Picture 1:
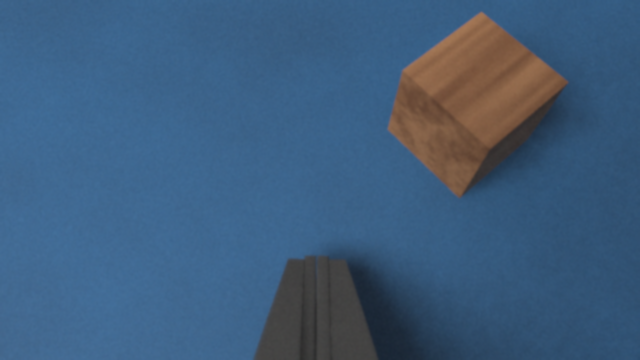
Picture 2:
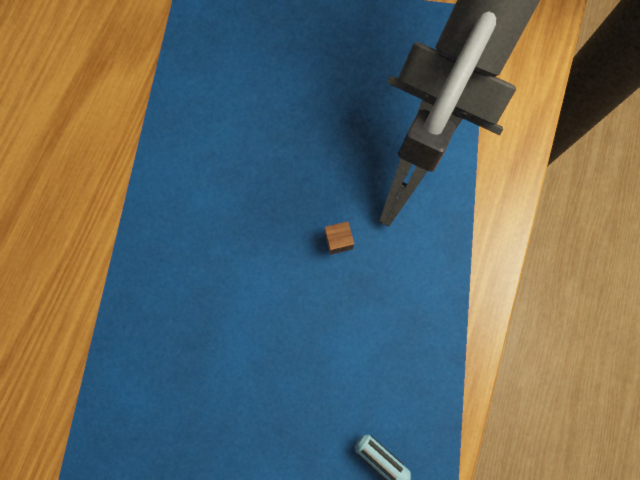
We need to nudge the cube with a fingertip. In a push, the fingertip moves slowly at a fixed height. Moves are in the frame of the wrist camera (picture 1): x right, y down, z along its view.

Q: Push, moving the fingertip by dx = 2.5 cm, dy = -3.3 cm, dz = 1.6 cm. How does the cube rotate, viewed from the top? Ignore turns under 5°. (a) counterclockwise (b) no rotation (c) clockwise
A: c
